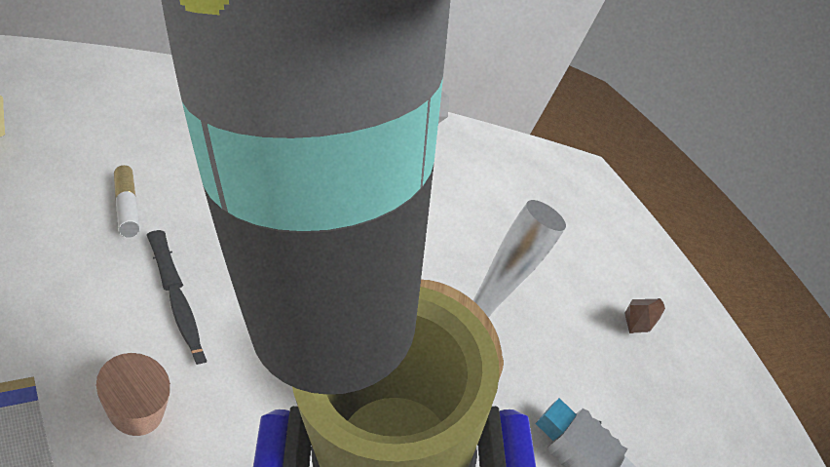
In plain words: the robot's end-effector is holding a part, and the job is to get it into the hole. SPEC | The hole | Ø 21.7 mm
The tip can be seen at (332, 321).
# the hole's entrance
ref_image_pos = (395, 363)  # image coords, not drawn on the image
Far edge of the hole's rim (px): (388, 305)
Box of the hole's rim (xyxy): [320, 305, 468, 430]
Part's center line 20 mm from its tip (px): (320, 202)
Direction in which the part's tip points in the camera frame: [-0.04, 0.70, 0.71]
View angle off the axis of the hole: 32 degrees
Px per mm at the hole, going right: 6.9
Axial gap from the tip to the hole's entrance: 11.5 mm
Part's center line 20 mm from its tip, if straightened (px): (314, 199)
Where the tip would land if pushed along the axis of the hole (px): (339, 368)
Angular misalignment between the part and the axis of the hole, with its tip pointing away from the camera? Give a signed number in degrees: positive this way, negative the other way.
2
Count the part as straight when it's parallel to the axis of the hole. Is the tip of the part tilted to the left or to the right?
The tip is tilted to the left.
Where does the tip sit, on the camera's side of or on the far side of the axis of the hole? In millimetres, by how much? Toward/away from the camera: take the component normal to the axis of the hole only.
0.3 mm to the camera's side
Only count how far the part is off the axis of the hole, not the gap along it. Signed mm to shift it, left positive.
-8.1 mm
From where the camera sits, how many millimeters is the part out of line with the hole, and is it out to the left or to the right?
8.1 mm, to the left
